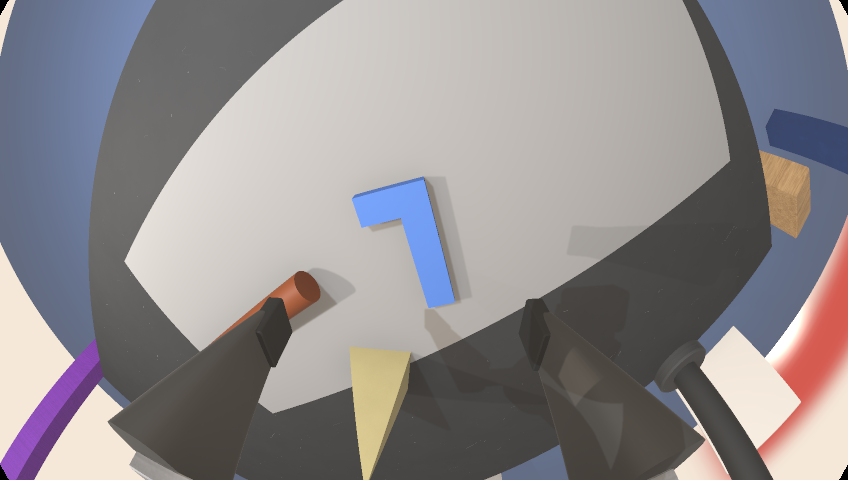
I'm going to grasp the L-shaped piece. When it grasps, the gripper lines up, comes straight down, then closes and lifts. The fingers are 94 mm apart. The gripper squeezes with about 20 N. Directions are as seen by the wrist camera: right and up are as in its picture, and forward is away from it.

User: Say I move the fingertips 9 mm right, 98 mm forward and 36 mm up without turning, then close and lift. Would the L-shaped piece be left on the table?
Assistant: No
